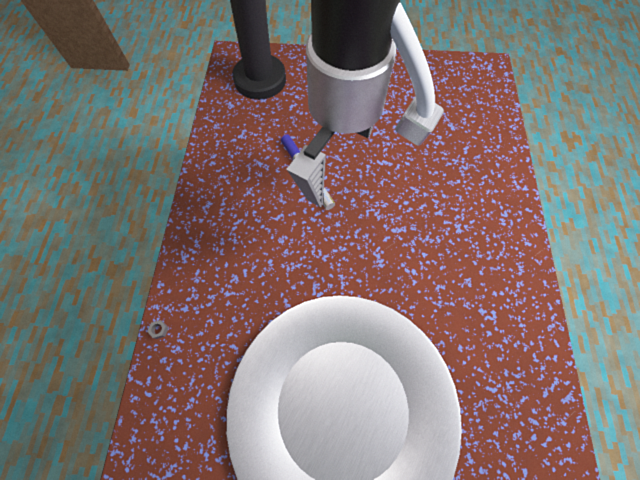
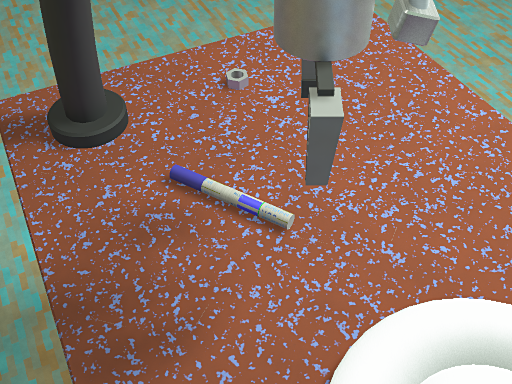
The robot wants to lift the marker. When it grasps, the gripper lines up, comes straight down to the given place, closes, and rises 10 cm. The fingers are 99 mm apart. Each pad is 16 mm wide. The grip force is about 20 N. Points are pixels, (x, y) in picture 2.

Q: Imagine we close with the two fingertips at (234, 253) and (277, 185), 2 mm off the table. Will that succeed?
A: Yes
